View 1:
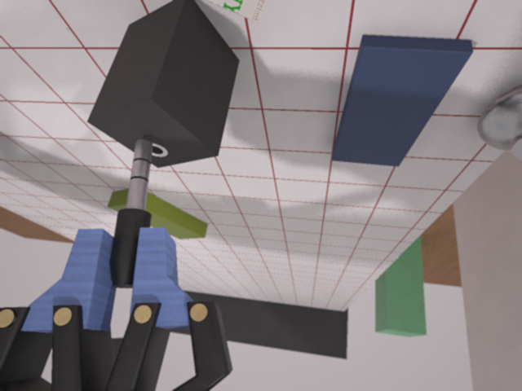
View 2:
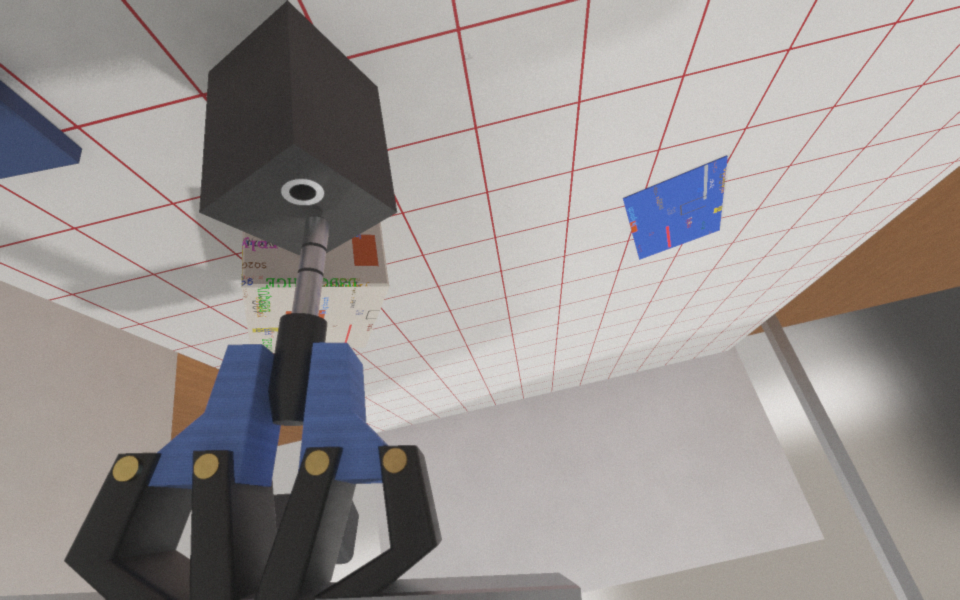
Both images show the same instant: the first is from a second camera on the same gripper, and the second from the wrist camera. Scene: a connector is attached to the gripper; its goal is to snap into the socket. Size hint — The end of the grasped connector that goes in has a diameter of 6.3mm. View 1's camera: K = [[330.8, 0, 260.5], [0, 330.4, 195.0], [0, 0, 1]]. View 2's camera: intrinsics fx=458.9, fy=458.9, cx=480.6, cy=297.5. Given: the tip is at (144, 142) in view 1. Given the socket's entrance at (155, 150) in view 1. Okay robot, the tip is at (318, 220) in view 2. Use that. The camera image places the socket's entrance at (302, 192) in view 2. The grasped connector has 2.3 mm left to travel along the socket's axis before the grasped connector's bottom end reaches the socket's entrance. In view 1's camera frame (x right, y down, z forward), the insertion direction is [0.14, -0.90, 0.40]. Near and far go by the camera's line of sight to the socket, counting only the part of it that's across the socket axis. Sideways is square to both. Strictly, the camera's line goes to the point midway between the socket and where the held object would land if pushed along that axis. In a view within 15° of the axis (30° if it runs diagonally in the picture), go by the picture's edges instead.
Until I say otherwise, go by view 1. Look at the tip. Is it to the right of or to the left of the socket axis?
left

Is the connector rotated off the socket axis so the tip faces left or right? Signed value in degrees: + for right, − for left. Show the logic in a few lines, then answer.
Tip at (144, 142)
50 mm back along its center line: (127, 271)
If it were straight, that would be at (101, 270)
The difference has a component of 24.6 px right
At about 3.29 px/mm, that's 24.6 / 3.29 = 7.5 mm
Its tail end leans asin(7.5 / 50) = 9° that way, so its tip points left
Final answer: -9

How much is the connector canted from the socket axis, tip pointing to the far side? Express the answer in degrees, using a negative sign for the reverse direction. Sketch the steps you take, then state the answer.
If it were straight, the connector would be seen about 62° from end-on
It's seen about 58° from end-on
Its tail end leans 62 - 58 = 4° to the near side, so its tip points to the far side
Final answer: +4

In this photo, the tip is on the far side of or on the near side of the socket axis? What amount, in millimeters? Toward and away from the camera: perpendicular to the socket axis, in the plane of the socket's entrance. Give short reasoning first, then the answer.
View 1: tip at (144, 142), socket at (155, 150)
View 2: tip at (318, 220), socket at (302, 192)
Let g be the gap along the axis, d the offset away from view 1's camera, and s the offset to the right in view 1
s ≈ -4.7 mm
In view 1 it looks -1.7 mm out along the axis: 0.89 g + 0.46 d + 0.01 s = -1.7
In view 2 it looks 7.3 mm out along the axis: 0.77 g - 0.63 d - 0.09 s = 7.3
Solving: g = 2.3 mm, d = -8.1 mm
Final answer: near side, 8.1 mm
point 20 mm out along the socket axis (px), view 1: (141, 193)
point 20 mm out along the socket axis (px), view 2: (306, 258)
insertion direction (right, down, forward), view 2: [-0.20, -0.89, 0.42]
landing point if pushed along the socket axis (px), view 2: (317, 213)
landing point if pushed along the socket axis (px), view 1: (146, 137)
